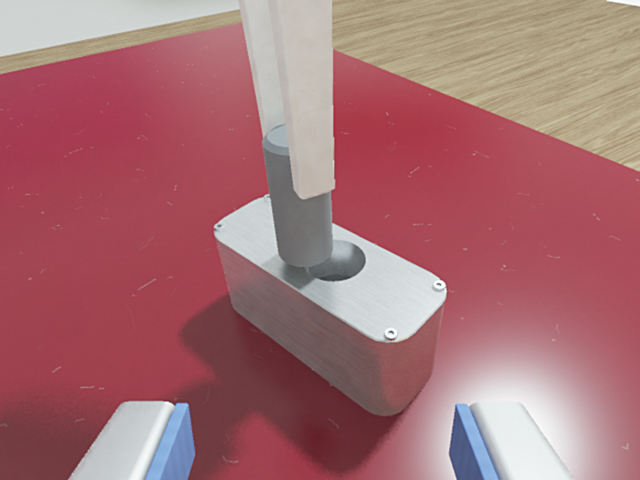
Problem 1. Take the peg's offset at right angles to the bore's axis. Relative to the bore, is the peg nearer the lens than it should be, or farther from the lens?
Farther
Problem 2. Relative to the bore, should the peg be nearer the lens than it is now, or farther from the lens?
Nearer
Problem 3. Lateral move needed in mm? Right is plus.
12 mm
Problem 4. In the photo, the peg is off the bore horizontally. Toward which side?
The left side
